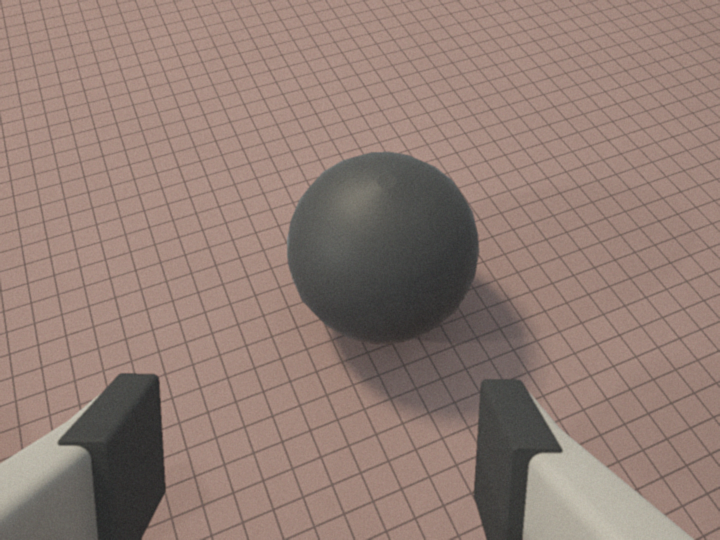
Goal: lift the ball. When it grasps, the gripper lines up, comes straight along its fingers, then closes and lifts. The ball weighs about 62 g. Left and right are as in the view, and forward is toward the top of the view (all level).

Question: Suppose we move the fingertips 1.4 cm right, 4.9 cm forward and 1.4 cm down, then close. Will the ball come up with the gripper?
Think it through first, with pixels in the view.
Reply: Open fingertips: (265, 273) and (503, 276)
Their height above the table: 5.1 cm
Way in: clear.
Between the pads: nothing. They close 0.5 cm short of it.
Answer: No.
